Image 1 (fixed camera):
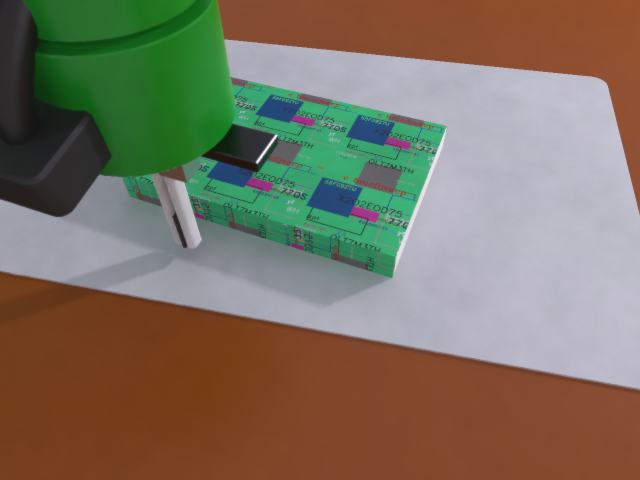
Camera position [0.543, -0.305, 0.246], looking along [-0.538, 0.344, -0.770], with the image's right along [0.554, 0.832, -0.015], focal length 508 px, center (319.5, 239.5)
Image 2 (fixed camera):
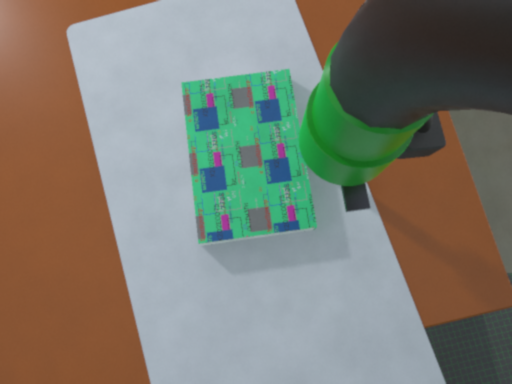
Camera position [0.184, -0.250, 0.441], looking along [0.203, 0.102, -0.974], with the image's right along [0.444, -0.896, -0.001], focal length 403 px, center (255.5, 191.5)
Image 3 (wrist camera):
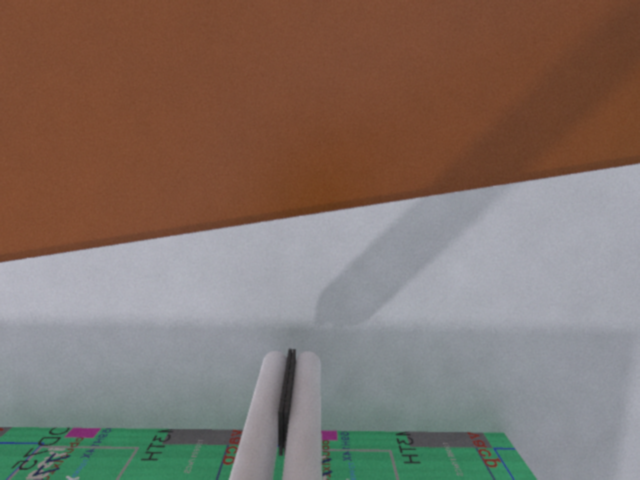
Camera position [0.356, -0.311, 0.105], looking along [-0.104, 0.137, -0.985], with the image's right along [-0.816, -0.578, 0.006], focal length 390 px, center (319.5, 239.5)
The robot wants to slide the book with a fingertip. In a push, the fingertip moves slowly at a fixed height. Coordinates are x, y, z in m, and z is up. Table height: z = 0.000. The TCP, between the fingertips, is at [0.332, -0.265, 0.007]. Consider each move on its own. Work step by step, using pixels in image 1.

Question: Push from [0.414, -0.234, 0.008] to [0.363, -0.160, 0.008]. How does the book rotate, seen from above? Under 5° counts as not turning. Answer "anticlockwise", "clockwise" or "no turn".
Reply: Center of mass: [291, 160]
Path: [302, 312] to [357, 201]
Looking along the push, its line passes 0.055 m right of the center of mass.
Pushing on the right turns it counterclockwise.
Answer: anticlockwise

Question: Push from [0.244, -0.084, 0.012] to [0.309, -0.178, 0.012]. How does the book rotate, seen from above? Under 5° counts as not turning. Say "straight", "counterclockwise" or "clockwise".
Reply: Center of mass: [291, 160]
Path: [346, 73] to [289, 160]
The line of the push goes through the center of mass.
That leaves almost no lever to turn it.
Answer: straight

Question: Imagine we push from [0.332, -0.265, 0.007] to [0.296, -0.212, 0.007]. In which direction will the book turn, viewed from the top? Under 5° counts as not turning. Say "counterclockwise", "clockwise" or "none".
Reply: Center of mass: [291, 160]
Path: [188, 241] to [238, 174]
Looking along the push, its line passes 0.029 m left of the center of mass.
Pushing on the left turns it clockwise.
Answer: clockwise

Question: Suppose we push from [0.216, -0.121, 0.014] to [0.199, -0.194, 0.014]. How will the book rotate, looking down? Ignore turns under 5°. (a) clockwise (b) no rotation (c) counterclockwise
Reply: Center of mass: [291, 160]
Path: [290, 69] to [199, 89]
Looking along the push, its line passes 0.102 m right of the center of mass.
Pushing on the right turns it counterclockwise.
Answer: c

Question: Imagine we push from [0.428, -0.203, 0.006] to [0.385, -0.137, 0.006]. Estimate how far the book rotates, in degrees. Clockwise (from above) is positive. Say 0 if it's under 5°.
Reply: Center of mass: [291, 160]
Path: [365, 305] to [405, 209]
Looking along the push, its line passes 0.086 m right of the center of mass.
Pushing on the right turns it counterclockwise.
Answer: -22
